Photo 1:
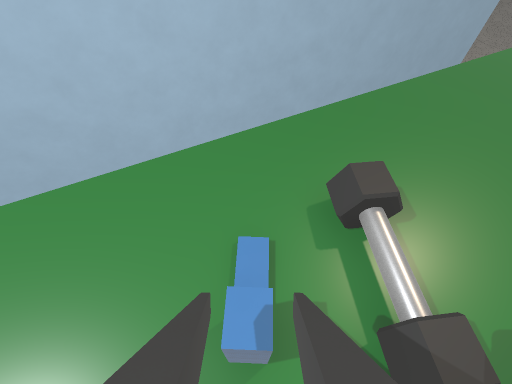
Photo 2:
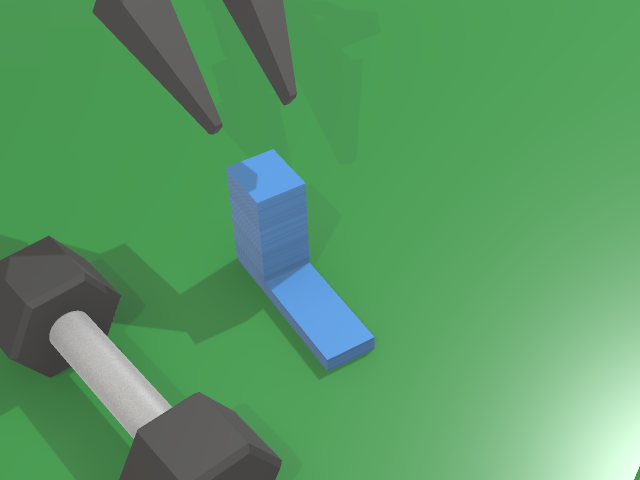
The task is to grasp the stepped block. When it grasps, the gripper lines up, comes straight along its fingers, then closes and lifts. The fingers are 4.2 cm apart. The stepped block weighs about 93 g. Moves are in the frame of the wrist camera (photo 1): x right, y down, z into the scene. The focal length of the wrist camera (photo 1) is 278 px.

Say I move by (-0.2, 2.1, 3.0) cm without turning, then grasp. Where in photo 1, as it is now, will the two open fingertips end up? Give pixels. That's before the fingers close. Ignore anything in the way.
(215, 318) and (284, 318)

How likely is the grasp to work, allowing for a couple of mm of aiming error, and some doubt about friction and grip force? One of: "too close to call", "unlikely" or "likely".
too close to call
